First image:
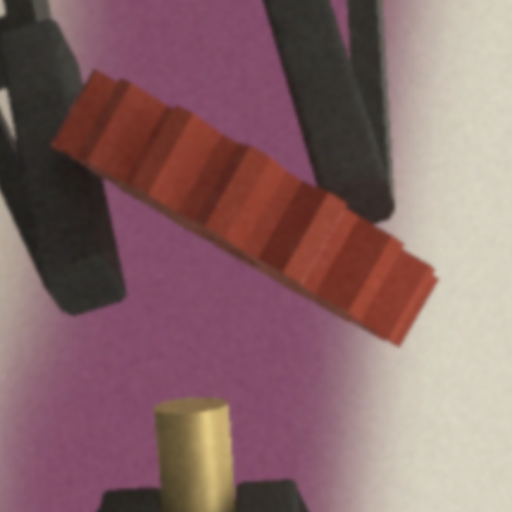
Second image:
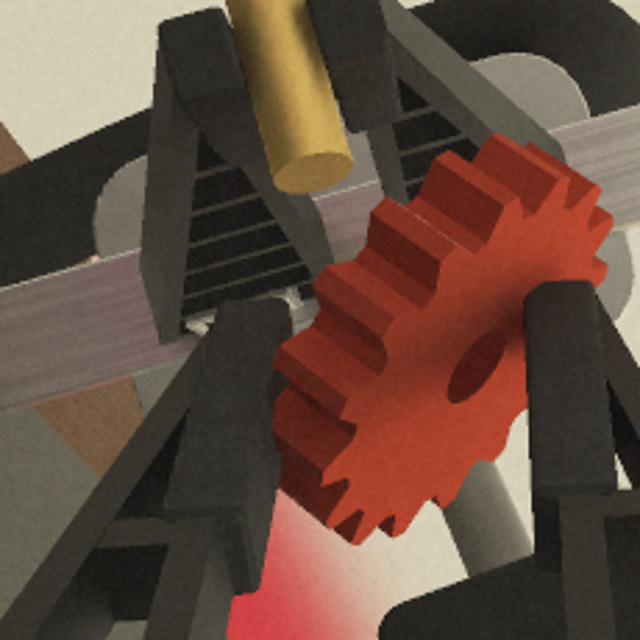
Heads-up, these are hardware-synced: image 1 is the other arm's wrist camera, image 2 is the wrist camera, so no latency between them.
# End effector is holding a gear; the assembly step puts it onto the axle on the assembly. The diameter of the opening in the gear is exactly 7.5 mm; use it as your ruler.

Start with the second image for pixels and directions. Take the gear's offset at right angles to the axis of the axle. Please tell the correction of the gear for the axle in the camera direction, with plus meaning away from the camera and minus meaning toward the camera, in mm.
-2.1 mm
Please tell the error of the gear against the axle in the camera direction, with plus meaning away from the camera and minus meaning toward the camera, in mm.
+2.1 mm
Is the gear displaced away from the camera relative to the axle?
Yes
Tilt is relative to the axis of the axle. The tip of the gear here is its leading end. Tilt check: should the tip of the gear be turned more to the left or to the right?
right
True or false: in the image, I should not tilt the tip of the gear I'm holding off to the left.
True
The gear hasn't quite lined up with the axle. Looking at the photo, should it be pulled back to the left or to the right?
It should be pulled back to the left.
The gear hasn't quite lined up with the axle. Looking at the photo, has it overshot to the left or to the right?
It has overshot to the right.
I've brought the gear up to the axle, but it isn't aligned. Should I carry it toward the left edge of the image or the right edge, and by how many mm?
The left edge, 4.7 mm
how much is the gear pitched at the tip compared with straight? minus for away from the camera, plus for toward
-11°
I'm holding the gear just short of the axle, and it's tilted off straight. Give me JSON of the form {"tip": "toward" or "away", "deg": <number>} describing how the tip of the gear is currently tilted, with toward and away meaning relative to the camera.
{"tip": "away", "deg": 11}
